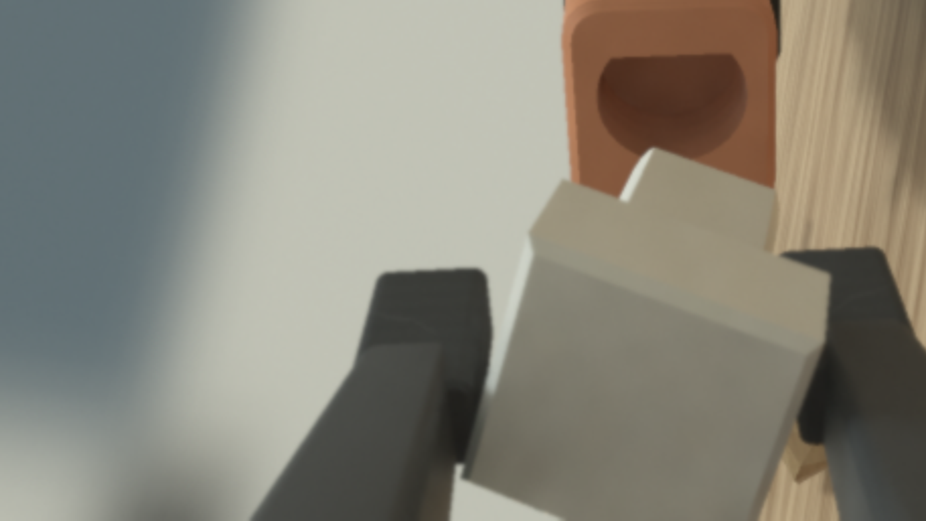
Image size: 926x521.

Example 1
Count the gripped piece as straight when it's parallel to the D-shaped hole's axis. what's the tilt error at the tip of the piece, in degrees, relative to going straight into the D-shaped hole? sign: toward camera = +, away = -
-10°
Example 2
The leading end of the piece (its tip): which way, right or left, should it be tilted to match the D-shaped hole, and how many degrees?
Left, 11°
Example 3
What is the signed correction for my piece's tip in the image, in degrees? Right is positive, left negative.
-11°
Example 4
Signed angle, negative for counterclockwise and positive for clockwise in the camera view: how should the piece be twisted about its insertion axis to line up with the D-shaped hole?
-17°
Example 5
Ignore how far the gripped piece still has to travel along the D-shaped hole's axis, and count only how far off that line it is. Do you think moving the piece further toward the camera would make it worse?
No
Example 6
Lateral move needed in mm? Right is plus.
-2.4 mm
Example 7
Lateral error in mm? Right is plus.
2.4 mm
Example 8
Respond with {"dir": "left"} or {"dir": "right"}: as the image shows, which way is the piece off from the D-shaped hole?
{"dir": "right"}
